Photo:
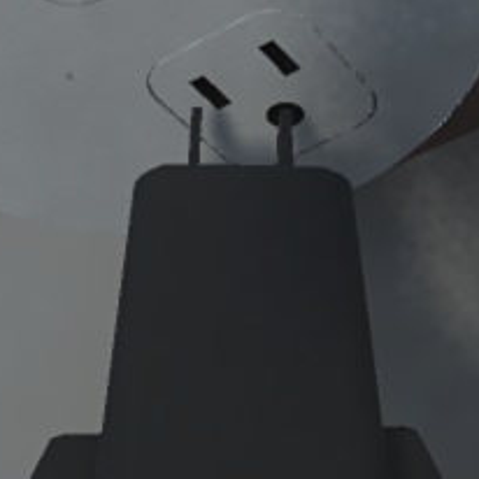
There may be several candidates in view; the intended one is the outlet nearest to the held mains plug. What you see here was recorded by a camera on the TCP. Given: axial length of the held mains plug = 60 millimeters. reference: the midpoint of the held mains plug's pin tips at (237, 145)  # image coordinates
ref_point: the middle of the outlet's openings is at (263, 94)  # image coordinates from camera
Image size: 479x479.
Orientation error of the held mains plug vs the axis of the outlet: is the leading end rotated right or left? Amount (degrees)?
Left, 1 deg
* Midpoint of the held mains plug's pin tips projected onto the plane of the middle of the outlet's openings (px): (238, 106)
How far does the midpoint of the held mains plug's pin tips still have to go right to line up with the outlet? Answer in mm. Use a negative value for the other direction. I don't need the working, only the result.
4
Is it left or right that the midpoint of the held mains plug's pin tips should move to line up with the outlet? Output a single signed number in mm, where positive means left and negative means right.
-4
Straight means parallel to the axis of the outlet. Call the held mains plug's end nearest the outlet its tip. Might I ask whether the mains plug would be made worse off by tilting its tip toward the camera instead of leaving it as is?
No
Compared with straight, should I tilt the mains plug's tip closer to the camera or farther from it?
Closer to the camera.
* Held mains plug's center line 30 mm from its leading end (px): (236, 367)
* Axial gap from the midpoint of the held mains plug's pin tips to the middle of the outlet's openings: 7 mm
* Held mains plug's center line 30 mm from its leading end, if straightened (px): (233, 373)
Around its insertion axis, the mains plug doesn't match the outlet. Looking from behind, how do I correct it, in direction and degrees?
Counter-clockwise by 39°
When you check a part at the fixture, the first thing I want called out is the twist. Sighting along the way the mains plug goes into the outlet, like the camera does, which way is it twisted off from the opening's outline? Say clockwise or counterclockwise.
clockwise
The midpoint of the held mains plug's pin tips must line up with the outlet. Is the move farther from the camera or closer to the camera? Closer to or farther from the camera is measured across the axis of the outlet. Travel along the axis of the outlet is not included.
Closer
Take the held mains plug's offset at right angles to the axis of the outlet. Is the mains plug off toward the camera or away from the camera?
away from the camera
